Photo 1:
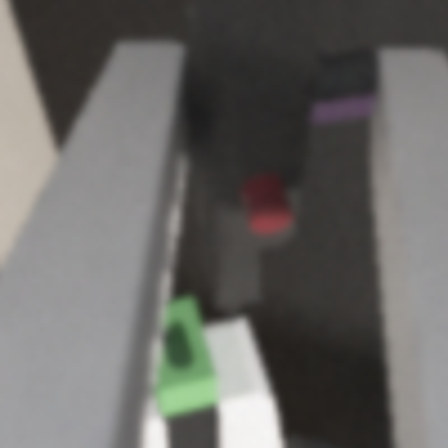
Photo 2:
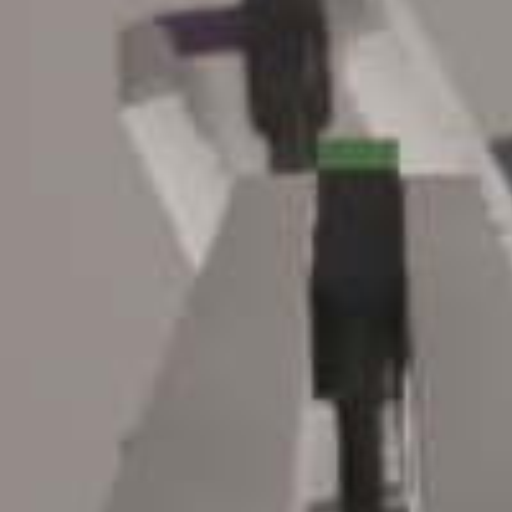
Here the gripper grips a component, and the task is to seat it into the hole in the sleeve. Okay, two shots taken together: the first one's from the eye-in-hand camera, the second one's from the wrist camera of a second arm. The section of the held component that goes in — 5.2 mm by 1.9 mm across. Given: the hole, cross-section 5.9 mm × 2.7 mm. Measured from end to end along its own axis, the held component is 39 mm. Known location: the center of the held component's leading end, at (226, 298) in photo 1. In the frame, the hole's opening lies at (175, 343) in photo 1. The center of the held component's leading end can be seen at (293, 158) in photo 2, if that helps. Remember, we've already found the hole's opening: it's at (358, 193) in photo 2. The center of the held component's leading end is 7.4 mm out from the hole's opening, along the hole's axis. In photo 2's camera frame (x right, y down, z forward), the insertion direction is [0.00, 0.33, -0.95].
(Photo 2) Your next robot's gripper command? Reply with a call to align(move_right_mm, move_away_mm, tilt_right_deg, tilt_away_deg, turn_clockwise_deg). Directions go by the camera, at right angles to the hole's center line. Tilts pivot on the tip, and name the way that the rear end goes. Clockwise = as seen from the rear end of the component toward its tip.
align(5.1, -0.5, 4, 2, -3)
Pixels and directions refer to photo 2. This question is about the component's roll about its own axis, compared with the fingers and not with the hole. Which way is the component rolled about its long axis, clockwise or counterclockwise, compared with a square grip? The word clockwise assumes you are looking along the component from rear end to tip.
counterclockwise
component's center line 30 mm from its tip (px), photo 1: (246, 99)
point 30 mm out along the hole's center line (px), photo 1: (165, 179)
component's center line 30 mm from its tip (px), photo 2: (284, 26)
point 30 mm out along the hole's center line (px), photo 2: (358, 60)
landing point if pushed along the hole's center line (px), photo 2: (290, 196)
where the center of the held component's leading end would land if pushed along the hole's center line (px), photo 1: (226, 333)
